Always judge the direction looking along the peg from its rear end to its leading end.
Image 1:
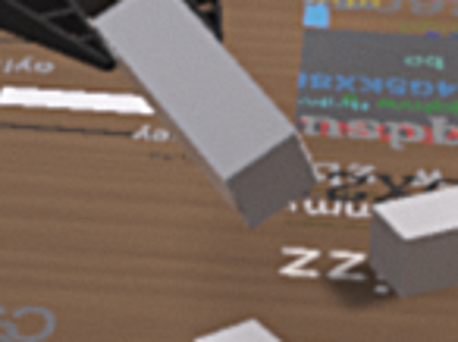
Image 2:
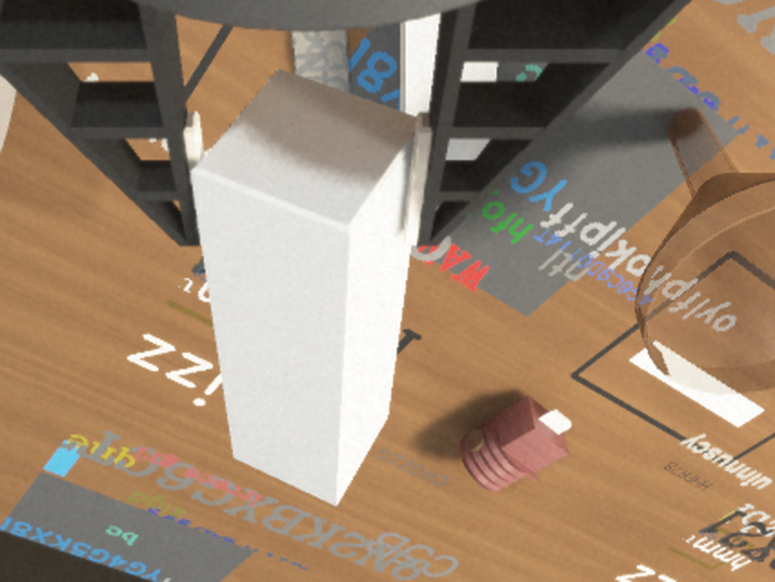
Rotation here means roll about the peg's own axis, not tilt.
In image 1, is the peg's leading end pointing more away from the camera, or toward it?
Toward
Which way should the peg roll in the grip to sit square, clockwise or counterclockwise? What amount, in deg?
28° counterclockwise
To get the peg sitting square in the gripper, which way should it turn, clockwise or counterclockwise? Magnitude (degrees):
28° counterclockwise
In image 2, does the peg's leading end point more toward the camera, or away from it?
Away
